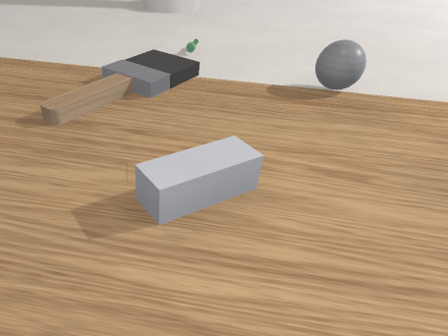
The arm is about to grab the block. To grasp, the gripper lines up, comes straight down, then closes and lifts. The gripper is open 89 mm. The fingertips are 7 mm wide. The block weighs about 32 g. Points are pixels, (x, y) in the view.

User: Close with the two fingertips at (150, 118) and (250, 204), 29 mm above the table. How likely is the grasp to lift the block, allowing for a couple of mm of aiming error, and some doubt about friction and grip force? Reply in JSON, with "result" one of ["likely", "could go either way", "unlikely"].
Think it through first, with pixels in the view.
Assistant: Way in: clear.
Between the pads: nothing. They close 7 mm short of it.
Answer: {"result": "unlikely"}
